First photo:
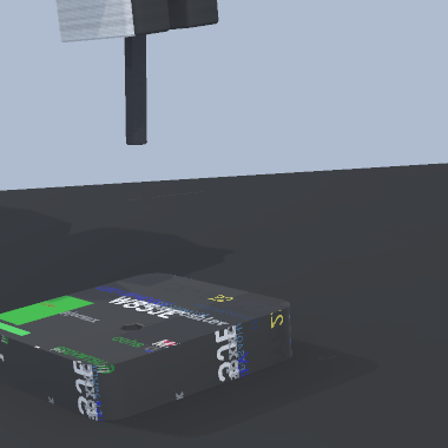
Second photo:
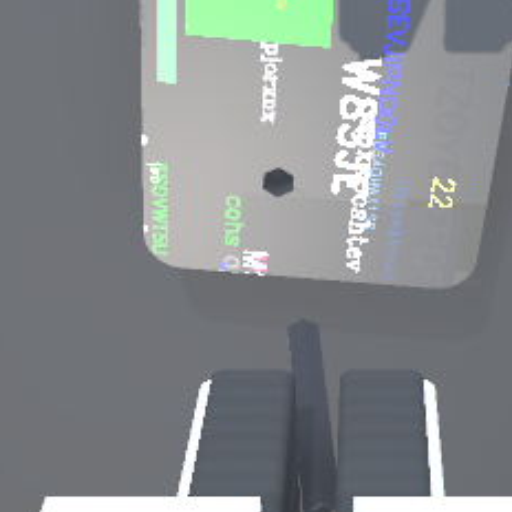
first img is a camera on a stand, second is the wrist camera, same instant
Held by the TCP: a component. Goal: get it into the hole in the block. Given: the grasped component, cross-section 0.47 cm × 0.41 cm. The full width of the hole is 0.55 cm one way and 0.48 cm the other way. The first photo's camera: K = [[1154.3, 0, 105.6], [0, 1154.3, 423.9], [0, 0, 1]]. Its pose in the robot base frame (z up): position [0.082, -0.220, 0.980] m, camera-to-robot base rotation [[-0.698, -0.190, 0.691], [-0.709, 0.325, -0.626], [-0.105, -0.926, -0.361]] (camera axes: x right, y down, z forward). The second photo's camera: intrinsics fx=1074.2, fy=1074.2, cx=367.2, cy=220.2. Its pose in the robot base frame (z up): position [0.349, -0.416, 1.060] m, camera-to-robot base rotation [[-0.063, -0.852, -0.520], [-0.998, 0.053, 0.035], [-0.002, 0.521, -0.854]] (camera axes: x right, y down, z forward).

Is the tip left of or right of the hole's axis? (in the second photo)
Right

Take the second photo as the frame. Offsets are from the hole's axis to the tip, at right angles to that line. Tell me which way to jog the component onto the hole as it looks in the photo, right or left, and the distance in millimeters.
Left, 6.2 millimeters

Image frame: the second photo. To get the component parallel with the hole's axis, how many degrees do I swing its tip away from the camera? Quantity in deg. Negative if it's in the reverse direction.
-1

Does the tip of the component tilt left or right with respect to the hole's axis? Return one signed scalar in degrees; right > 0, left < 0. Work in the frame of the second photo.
-7

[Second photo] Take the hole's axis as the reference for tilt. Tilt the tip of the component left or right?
Right
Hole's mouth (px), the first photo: (132, 327)
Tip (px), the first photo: (136, 144)
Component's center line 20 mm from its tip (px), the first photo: (135, 47)
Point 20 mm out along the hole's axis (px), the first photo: (123, 240)
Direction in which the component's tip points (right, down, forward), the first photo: [0.02, 0.96, 0.29]
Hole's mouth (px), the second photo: (278, 182)
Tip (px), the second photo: (303, 331)
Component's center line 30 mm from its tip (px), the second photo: (320, 496)
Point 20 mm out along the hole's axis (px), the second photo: (268, 248)
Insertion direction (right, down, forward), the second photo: [0.00, -0.52, 0.85]
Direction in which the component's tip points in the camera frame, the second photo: [-0.11, -0.51, 0.85]
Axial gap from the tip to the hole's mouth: 39.9 mm
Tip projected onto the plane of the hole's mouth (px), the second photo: (316, 184)
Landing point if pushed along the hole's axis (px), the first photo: (153, 320)

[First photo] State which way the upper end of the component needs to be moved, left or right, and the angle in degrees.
Left, 5 degrees

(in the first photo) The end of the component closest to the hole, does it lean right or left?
It leans left.
